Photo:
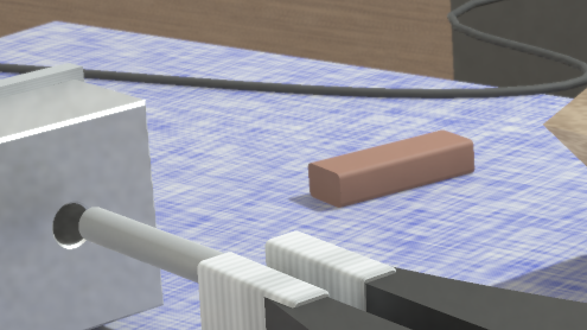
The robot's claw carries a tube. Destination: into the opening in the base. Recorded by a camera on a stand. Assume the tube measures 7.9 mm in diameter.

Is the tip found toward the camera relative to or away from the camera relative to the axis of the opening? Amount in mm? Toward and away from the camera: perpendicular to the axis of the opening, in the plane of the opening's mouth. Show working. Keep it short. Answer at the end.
Tip at (93, 224), opening at (72, 224)
Gap along the axis ≈ 11.2 mm
Pushed straight in, it lands at (66, 213)
Its miss has a component of 10.1 px toward the camera
Scale that way ≈ 3.57 px/mm
Offset = 10.1 / 3.57 = 2.8 mm
Answer: toward, 2.8 mm

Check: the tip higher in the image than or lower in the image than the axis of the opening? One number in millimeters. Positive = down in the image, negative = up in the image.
-1.9

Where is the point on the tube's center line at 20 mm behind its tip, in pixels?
(144, 243)

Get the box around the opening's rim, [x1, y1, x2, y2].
[54, 203, 90, 246]

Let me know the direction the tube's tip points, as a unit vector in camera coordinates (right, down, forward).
[-0.65, -0.22, 0.73]

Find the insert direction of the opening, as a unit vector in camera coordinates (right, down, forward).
[-0.65, -0.22, 0.73]

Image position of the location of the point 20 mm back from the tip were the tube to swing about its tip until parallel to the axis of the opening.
(144, 243)

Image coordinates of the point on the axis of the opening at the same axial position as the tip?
(100, 235)
